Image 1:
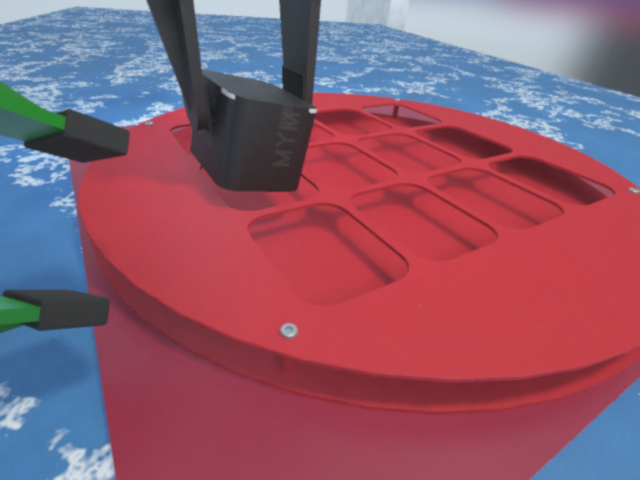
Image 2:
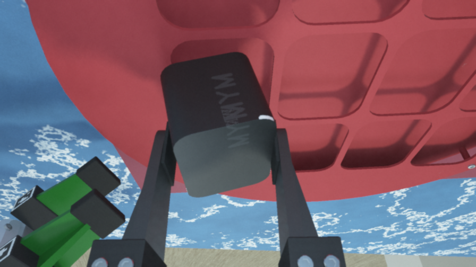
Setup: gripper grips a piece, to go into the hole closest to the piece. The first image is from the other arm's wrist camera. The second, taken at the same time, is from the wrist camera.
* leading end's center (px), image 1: (242, 168)
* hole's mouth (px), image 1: (257, 177)
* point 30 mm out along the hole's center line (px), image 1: (255, 121)
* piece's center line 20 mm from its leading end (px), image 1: (249, 129)
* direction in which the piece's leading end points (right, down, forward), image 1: [-0.25, 0.85, 0.46]
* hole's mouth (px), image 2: (224, 87)
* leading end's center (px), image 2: (209, 99)
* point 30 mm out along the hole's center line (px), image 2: (226, 134)
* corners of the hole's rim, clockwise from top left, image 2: (165, 41), (276, 36), (267, 121), (186, 125)
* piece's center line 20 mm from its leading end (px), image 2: (218, 129)
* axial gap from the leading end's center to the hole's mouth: 7 mm
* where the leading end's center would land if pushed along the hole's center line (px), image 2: (209, 89)
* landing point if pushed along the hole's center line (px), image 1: (243, 180)
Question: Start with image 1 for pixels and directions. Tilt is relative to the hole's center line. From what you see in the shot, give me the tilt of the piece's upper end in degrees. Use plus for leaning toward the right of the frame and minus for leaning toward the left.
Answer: 11°
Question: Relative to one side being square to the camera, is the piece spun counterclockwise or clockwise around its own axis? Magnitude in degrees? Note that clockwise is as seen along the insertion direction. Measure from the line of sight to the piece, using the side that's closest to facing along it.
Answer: 25 degrees counterclockwise
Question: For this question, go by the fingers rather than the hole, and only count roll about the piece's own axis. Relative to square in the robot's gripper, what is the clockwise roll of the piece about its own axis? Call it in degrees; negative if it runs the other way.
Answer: 0
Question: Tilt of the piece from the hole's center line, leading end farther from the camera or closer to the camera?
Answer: closer
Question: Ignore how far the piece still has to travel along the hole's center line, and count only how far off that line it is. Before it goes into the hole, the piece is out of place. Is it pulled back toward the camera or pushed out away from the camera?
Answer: Pulled back
